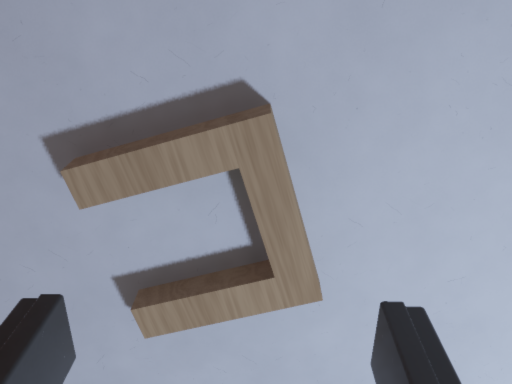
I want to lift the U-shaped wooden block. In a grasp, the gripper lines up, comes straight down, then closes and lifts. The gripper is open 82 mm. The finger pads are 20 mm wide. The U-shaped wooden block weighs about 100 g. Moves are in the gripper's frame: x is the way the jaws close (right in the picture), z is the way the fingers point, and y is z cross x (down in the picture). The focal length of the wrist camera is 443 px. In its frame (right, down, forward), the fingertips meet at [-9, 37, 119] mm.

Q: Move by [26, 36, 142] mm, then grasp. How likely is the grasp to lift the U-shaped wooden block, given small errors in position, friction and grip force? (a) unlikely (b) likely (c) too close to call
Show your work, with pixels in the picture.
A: Open fingertips: [220, 208] and [358, 211]
Their height above the table: 13 mm
Way in: clear.
The fingers overlap it by 9 mm from their tips.
Width at the pads: 30 mm
Once gripped, the pads press on it head-on.
Weight: about 100 g
Center of mass: [219, 226], 38 mm horizontally from the middle of where it's gripped
The pads can hold that.
Answer: b

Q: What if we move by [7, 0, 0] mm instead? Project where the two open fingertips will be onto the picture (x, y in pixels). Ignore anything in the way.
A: [96, 327] and [400, 334]
